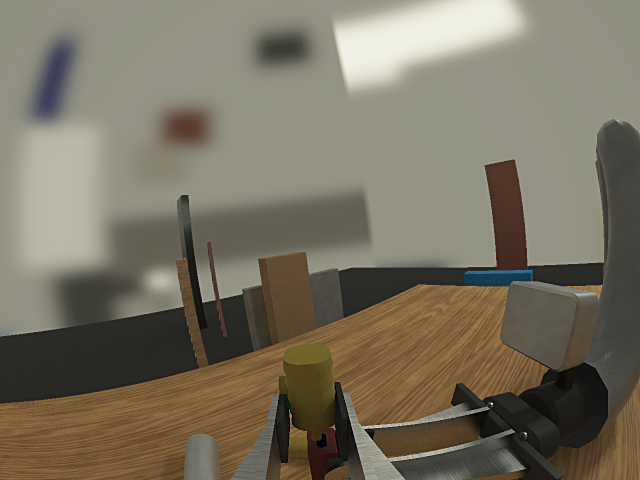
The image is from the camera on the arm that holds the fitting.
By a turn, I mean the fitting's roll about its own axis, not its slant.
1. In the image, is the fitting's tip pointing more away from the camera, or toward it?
Away
